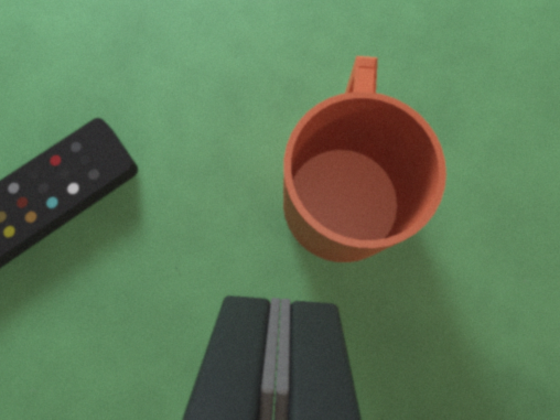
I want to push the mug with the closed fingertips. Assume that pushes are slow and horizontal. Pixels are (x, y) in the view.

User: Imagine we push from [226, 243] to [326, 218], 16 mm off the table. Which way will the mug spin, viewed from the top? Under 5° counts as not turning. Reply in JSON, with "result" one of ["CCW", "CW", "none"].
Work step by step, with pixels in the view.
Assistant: In the view, it goes mostly right.
The center of mass is at [350, 180]. Projected to the push's height, it's at [344, 189].
The push's line passes below the center of mass.
Pushing right, below the center of mass, turns it counterclockwise.
Answer: {"result": "CCW"}
